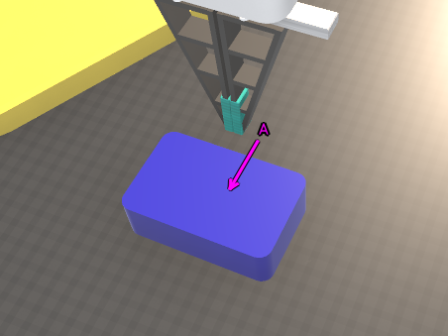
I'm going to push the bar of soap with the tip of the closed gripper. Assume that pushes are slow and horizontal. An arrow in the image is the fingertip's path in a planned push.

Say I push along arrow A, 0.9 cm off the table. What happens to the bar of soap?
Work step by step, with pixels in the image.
The push goes from (257, 141) to (230, 188).
In the image, it goes mostly down.
The center of mass is at (216, 204).
The push's line passes through the center of mass.
Pushing down, through the center of mass, slides it with almost no turn.
Answer: It slides along with almost no turn.
